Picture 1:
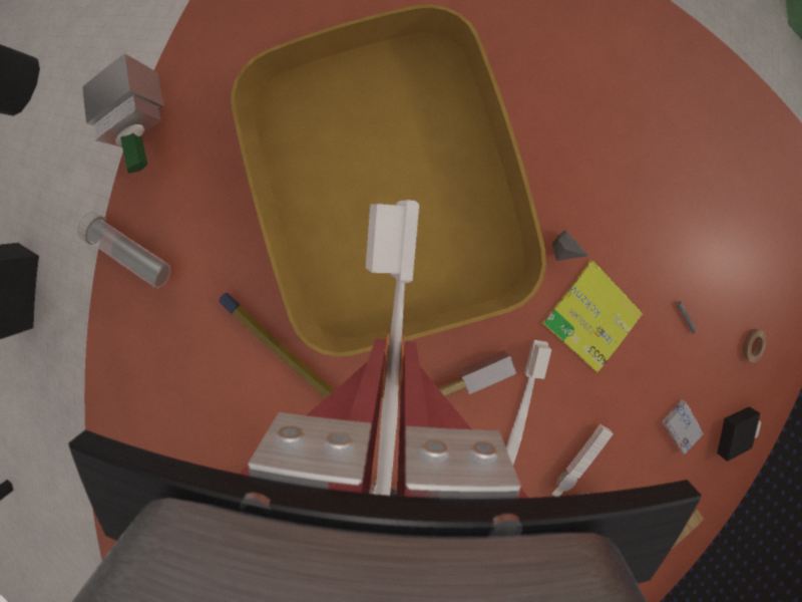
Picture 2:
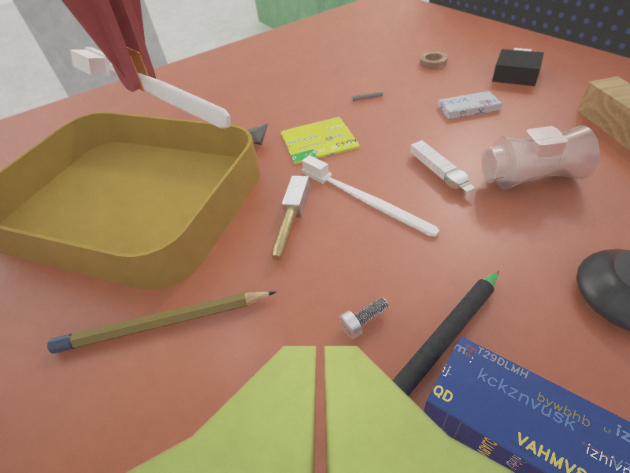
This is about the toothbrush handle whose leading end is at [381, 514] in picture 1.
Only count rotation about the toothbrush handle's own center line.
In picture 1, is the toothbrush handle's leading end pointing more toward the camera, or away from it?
Away
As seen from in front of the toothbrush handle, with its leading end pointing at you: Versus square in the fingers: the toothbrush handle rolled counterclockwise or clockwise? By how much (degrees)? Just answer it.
Clockwise, 19°
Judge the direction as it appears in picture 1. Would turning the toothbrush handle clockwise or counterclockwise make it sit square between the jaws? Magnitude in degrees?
Clockwise, 19°
